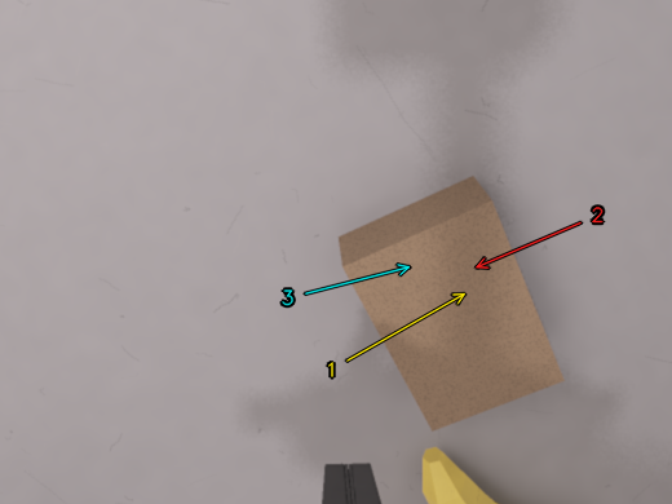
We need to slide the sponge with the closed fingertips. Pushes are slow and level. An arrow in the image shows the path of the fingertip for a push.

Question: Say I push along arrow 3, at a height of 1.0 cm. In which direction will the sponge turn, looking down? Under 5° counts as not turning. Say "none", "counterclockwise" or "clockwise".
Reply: clockwise

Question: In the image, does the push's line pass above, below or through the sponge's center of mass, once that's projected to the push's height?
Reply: Above it

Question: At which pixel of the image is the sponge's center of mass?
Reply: [451, 309]

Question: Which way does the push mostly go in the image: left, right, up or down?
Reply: right

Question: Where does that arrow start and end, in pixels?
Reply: From [305, 293] to [408, 267]
